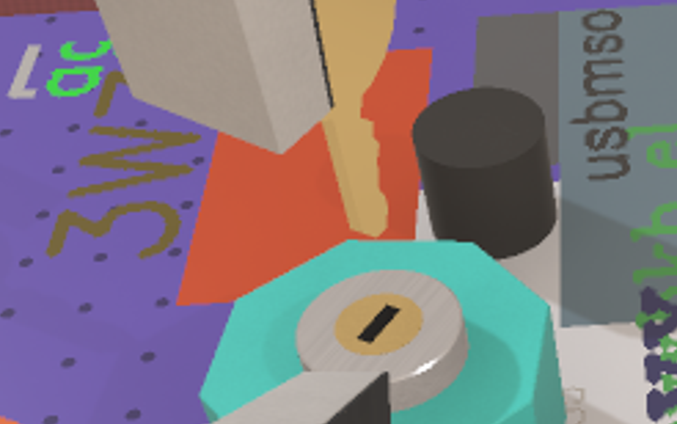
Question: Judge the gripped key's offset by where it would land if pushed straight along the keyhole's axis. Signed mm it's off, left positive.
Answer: -3.0 mm
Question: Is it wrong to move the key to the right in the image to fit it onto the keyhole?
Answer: Yes
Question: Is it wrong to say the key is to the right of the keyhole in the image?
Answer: No
